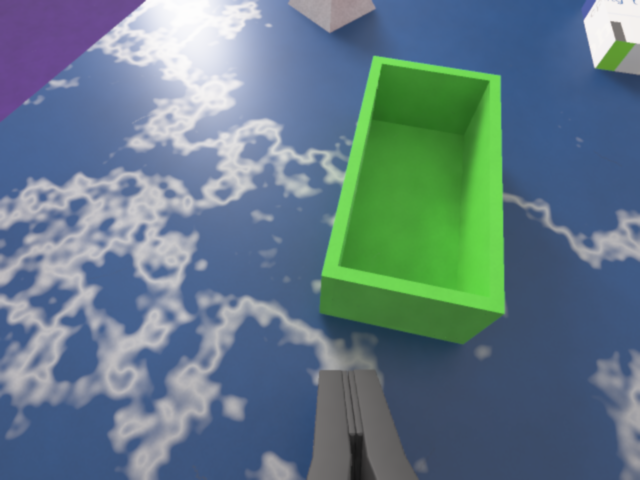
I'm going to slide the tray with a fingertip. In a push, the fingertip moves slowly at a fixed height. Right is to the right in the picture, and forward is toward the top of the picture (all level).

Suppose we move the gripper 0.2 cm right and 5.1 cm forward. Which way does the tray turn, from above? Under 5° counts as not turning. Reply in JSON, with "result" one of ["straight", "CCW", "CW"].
{"result": "CW"}
